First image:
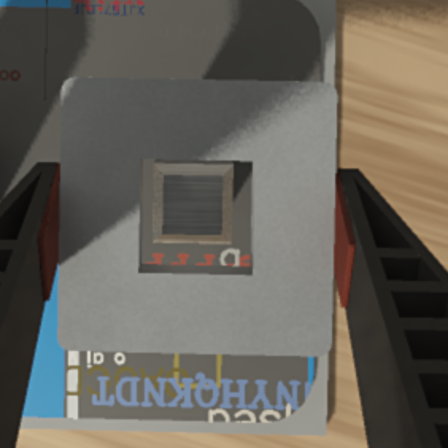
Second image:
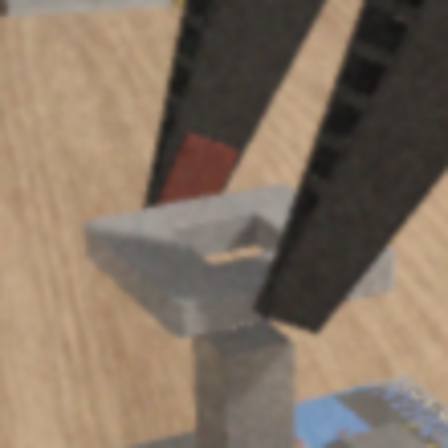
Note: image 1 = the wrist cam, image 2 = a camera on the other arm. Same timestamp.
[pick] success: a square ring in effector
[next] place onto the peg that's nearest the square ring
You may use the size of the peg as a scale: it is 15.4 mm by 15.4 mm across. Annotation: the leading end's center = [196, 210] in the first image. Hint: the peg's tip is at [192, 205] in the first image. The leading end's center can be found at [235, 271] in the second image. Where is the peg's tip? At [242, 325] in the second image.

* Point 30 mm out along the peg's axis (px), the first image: [191, 233]
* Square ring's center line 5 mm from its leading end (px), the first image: [196, 215]
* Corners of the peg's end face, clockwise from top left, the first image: [163, 174], [223, 175], [221, 235], [162, 234]
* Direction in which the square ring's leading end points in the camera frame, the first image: [0.01, -0.02, 1.00]
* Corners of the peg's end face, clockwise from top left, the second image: [204, 321], [254, 309], [280, 330], [229, 342]
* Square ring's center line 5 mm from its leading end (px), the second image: [235, 247]
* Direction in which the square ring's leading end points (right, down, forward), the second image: [0.02, 0.89, 0.45]
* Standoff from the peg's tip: 12 mm
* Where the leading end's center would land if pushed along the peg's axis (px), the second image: [236, 325]
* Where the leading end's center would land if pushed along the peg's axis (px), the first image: [197, 201]
